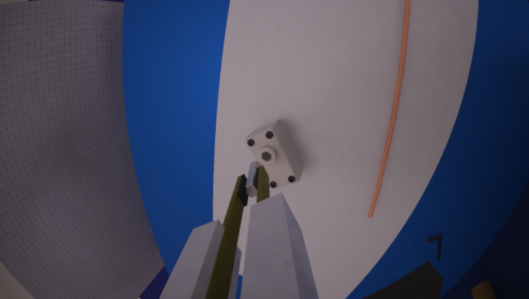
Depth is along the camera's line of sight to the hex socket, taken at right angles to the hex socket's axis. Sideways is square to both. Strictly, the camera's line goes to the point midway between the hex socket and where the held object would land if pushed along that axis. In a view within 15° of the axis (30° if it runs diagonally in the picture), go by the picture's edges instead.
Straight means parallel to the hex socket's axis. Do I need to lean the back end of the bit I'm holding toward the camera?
No.

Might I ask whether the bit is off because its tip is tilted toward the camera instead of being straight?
No

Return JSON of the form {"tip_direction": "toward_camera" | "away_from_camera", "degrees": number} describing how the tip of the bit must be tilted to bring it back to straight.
{"tip_direction": "toward_camera", "degrees": 18}

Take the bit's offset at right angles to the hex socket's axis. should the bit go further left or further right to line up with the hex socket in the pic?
further right

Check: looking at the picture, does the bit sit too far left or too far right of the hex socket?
Too far left

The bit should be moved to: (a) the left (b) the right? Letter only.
b

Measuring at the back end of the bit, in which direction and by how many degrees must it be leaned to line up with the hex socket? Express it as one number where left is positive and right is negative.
+9°

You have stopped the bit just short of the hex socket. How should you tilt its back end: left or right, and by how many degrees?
Left, 9°
